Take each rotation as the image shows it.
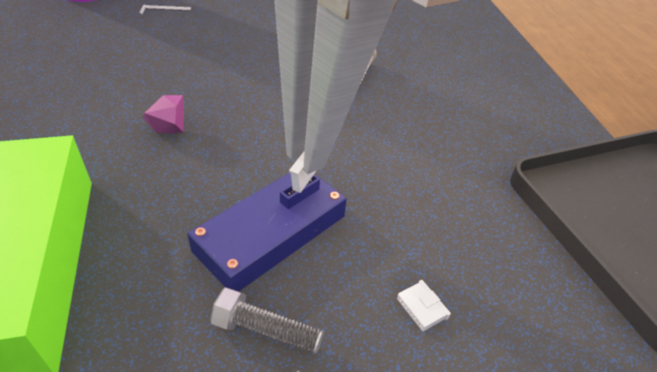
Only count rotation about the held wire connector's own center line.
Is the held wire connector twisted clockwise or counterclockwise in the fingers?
counterclockwise
